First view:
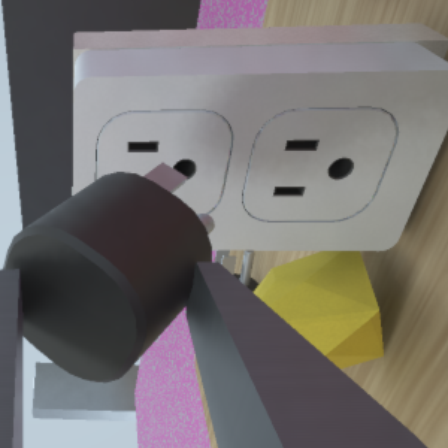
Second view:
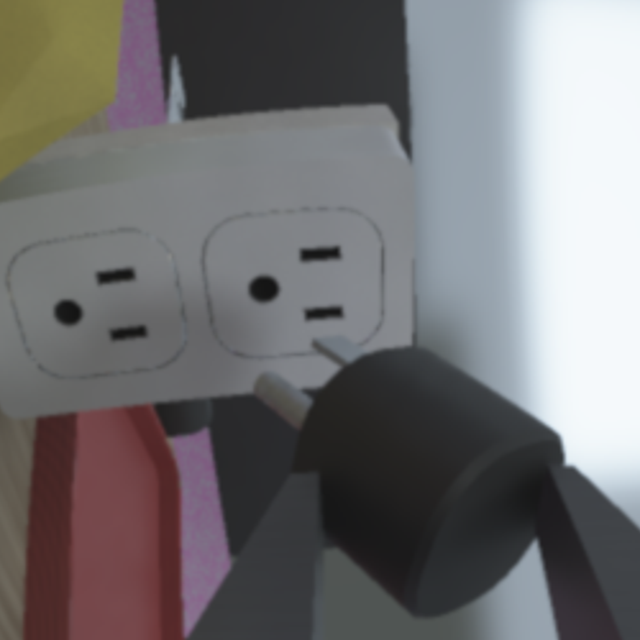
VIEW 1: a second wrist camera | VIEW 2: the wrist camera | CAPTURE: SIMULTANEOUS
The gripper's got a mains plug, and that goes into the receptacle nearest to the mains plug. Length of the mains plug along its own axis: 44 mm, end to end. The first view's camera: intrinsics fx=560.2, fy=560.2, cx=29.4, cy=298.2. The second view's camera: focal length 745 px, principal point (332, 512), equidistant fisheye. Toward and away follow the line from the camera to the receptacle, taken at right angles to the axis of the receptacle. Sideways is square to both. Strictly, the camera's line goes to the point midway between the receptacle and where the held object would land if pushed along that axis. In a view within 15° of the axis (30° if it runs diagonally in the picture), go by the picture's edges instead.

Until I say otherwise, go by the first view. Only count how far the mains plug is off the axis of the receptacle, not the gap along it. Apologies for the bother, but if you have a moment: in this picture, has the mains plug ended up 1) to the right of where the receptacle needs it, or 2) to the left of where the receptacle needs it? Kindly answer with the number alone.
1

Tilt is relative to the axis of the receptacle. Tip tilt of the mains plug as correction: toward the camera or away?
As correction, the tip should be tilted 13.6° toward the camera.

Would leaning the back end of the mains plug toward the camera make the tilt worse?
Yes

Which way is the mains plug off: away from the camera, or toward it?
toward

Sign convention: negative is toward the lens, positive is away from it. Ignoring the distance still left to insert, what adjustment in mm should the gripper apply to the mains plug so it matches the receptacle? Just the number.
3

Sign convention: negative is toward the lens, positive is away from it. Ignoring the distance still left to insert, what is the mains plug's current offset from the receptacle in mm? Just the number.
-3

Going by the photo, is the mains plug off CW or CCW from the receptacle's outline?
It's off 18.1° CW.

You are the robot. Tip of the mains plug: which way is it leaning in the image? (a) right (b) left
a
